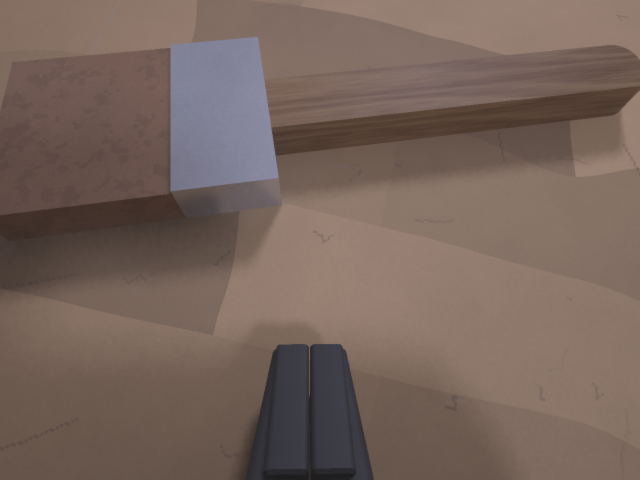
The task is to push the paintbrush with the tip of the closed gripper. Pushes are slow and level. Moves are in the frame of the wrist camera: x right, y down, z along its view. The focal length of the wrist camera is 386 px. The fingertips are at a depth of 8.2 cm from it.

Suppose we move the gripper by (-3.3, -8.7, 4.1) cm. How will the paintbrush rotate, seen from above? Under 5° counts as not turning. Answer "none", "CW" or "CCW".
CW

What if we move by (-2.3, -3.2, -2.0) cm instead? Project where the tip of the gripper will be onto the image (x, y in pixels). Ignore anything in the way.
(165, 209)

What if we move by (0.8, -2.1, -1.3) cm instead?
(350, 272)

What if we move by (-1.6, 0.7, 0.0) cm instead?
(233, 398)
